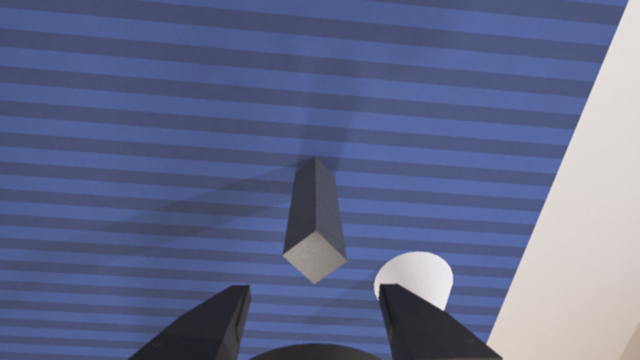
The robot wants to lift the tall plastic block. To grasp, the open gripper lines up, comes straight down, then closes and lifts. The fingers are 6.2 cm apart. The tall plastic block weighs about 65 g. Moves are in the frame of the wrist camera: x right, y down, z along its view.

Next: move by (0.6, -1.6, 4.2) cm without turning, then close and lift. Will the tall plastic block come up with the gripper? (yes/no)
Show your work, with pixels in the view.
Open fingertips: (275, 241) and (375, 240)
Their height above the table: 9.2 cm
Way in: clear.
The fingers overlap it by 2.5 cm from their tips.
Width at the pads: 3.3 cm
Once gripped, the pads press on it about 10° from head-on.
Weight: about 65 g
Center of mass: (315, 206), 0.6 cm horizontally from the middle of where it's gripped
The pads can hold that.
Answer: yes
